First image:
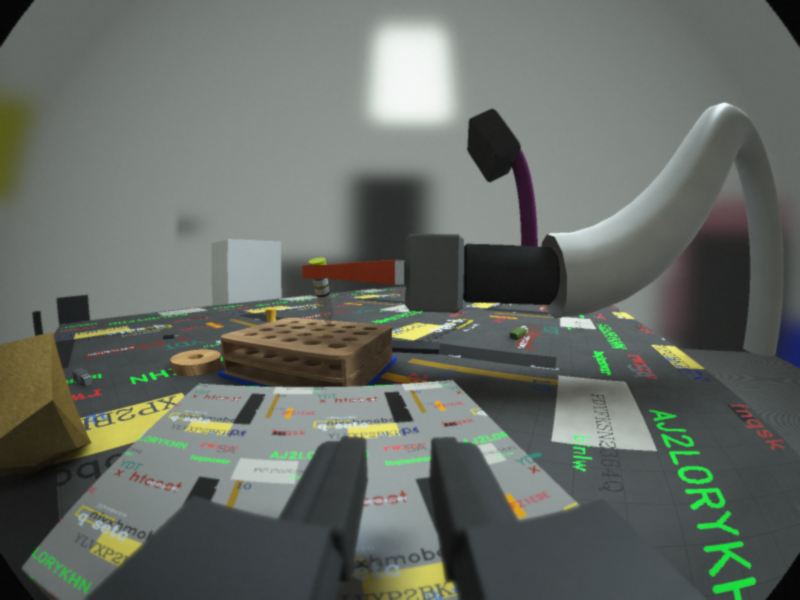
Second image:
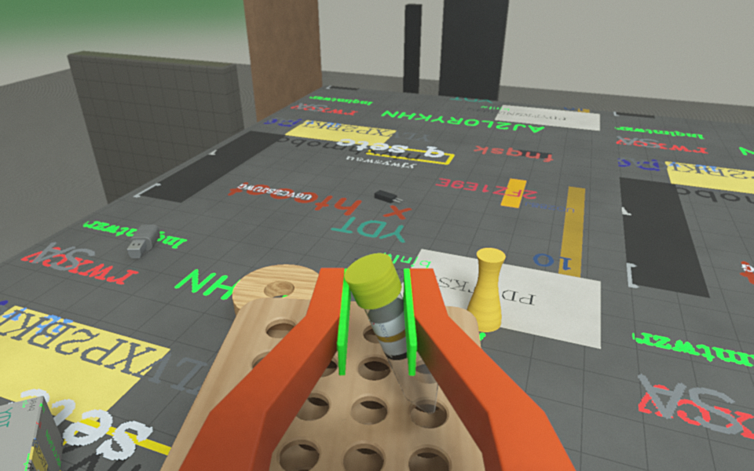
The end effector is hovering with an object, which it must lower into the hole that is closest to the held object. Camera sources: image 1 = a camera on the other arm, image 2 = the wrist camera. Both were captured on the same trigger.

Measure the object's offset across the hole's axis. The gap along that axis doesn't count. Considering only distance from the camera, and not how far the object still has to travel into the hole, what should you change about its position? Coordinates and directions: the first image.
Move it closer to the camera
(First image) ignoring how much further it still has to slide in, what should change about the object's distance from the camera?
make it closer
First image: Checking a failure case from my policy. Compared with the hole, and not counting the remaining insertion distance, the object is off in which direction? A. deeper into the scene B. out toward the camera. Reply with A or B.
A
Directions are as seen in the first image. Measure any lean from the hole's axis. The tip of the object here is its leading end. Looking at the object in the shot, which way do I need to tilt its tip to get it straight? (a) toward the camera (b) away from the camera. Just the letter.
a
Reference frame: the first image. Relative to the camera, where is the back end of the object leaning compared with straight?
Toward the camera
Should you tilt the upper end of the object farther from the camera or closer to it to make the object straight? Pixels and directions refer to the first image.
farther
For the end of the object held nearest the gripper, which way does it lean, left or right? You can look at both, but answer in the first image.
left
